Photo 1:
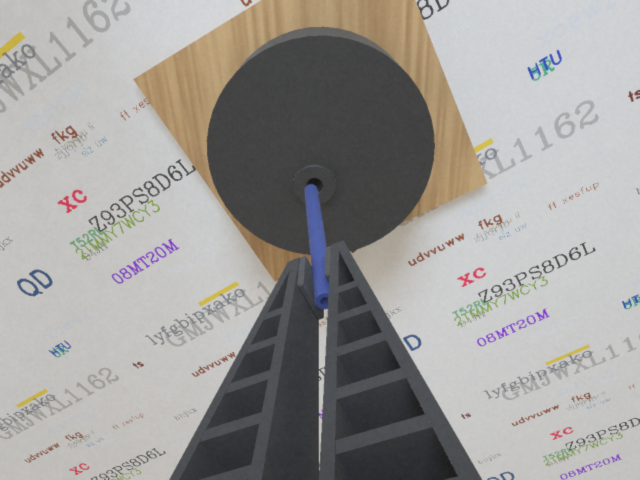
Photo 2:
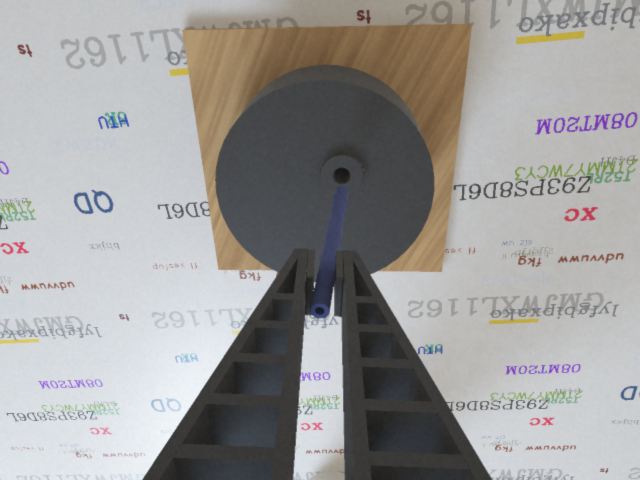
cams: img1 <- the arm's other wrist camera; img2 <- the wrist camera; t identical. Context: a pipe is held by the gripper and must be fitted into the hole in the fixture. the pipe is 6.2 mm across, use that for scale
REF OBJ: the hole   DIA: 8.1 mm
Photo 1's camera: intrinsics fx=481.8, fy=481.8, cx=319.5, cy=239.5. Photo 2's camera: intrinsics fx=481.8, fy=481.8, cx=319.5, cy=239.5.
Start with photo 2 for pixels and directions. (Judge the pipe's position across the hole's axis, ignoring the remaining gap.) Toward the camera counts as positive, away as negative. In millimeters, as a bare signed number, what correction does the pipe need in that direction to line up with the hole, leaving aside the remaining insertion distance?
3

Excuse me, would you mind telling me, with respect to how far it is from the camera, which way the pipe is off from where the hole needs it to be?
Too far from the camera

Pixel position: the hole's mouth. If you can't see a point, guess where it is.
(341, 175)

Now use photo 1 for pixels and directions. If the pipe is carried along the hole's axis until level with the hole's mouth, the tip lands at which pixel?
(311, 180)

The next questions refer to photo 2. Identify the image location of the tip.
(341, 191)

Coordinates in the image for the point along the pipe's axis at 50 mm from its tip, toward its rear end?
(331, 245)

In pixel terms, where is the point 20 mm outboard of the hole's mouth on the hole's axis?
(341, 192)

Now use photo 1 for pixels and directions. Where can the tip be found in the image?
(311, 190)

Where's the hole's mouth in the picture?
(314, 186)

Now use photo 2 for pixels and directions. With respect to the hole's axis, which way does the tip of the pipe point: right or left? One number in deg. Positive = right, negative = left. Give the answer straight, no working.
4

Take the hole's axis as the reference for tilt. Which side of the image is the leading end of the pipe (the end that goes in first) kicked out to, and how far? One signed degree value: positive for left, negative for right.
-4°

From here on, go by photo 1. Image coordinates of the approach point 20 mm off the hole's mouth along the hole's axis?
(314, 203)

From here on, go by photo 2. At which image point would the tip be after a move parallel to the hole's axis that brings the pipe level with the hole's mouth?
(342, 181)
